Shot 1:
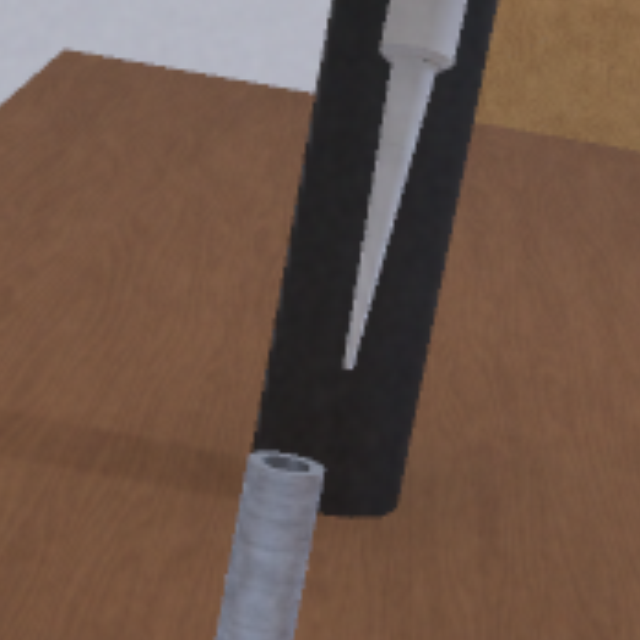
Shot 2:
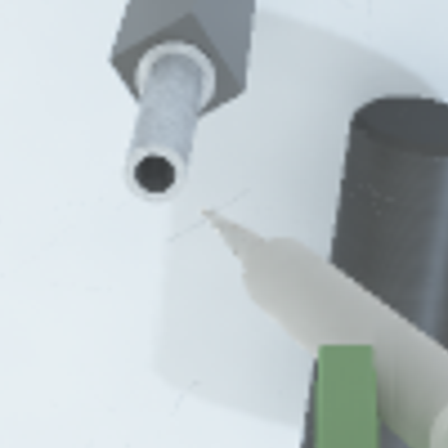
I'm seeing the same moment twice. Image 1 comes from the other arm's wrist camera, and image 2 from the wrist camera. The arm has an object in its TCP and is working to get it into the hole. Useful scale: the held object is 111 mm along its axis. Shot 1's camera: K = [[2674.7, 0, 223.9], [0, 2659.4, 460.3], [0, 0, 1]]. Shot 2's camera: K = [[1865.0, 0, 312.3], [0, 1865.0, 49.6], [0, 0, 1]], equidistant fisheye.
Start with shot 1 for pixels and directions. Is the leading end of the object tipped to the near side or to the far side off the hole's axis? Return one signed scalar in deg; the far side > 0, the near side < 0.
-21
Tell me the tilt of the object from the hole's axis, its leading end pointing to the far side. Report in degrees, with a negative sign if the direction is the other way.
-21
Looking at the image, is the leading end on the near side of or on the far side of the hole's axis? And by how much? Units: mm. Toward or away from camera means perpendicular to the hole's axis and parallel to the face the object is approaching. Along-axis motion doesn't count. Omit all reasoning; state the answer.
Far side, 6.0 mm
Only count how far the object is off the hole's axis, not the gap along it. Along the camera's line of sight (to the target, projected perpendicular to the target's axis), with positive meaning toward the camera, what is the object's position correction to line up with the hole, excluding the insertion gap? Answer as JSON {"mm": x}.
{"mm": 6.0}
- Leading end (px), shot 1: (347, 369)
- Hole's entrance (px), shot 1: (286, 463)
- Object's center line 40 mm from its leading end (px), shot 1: (412, 72)
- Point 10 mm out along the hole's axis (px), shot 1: (300, 389)
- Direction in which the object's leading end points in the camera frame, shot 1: [-0.22, 0.97, -0.09]
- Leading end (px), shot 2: (202, 208)
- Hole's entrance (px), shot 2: (155, 174)
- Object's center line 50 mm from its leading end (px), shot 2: (297, 288)
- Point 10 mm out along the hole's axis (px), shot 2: (149, 200)
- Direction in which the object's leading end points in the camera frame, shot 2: [-0.29, -0.12, 0.95]
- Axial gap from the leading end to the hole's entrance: 12.3 mm
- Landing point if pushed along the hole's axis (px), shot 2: (207, 176)
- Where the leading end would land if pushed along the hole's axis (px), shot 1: (330, 459)
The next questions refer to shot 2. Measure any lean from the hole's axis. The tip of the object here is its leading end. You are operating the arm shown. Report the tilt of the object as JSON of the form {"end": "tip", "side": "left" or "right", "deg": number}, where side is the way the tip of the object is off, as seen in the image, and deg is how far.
{"end": "tip", "side": "left", "deg": 14}
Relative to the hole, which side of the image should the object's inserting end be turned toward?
Right
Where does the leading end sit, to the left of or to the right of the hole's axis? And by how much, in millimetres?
Right, 8.0 mm
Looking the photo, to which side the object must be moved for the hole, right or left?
Left
